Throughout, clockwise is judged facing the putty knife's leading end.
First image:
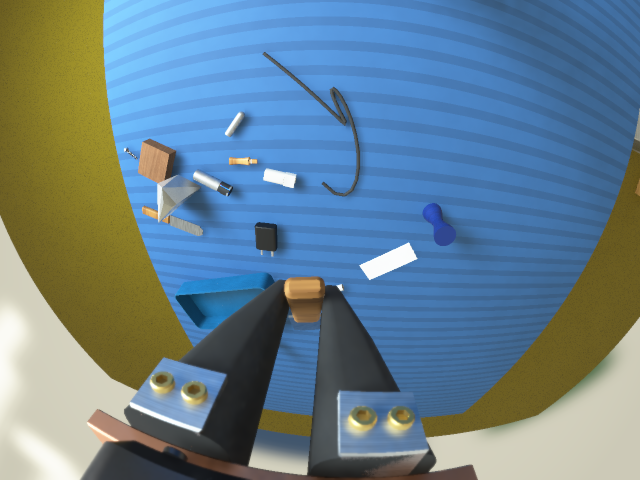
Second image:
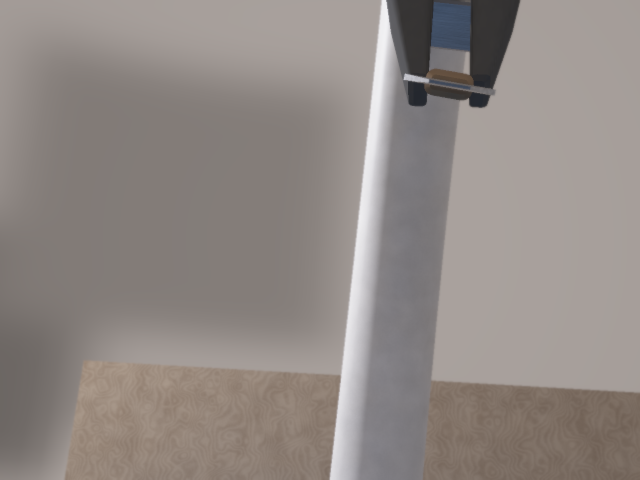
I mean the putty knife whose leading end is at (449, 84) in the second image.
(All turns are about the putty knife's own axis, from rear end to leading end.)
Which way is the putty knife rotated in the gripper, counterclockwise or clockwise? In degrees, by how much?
Clockwise, 9 deg
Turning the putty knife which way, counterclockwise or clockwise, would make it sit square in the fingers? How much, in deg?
Counterclockwise, 9 deg
